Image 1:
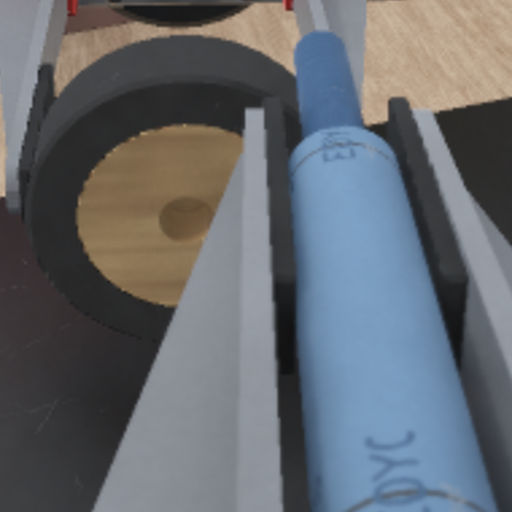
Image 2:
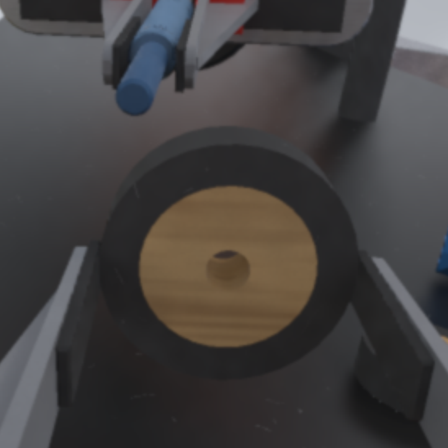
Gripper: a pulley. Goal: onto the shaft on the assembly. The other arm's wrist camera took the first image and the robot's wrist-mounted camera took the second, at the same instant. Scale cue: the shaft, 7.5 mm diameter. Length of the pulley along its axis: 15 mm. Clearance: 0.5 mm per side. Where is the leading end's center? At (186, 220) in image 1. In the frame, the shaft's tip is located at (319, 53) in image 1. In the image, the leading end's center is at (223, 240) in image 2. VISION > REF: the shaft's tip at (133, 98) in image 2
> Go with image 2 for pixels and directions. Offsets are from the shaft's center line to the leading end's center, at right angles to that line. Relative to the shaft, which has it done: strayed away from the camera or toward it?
away

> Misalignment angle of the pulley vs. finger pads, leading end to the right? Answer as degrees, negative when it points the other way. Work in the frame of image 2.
0

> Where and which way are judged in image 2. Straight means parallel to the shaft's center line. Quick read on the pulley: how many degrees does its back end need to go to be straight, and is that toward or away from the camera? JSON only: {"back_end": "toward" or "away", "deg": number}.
{"back_end": "away", "deg": 5}

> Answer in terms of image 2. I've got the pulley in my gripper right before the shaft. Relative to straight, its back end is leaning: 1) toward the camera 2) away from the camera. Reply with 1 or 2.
1
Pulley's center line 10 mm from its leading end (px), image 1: (185, 185)
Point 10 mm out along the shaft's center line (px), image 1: (315, 30)
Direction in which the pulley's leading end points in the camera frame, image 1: [0.06, 0.47, -0.88]
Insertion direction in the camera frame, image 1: [0.00, 0.40, -0.92]
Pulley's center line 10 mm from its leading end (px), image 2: (226, 260)
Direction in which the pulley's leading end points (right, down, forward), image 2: [0.02, -0.39, 0.92]
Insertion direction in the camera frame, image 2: [0.08, -0.46, 0.88]
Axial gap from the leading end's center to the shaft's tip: 3 mm
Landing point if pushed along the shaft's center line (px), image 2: (223, 234)
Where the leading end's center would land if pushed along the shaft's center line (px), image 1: (186, 230)

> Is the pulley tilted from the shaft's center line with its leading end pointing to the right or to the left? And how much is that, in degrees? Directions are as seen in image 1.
Right, 3 deg

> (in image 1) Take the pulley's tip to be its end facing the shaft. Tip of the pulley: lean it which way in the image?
Left

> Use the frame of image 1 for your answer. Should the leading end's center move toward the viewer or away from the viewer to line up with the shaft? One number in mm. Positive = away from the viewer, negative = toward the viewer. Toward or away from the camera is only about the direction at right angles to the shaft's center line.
-28

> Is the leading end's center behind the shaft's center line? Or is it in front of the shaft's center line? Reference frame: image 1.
Behind
